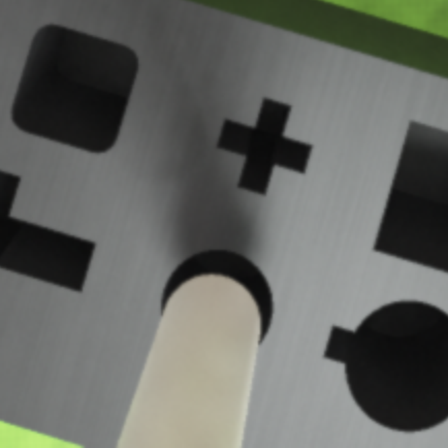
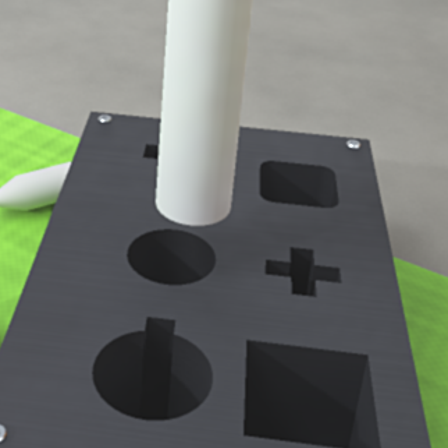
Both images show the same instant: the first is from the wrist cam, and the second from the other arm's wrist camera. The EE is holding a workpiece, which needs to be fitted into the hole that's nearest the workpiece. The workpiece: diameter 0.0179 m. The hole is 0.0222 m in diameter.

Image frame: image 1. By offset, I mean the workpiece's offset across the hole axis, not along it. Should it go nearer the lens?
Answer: No

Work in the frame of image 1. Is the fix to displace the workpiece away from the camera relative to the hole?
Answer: Yes
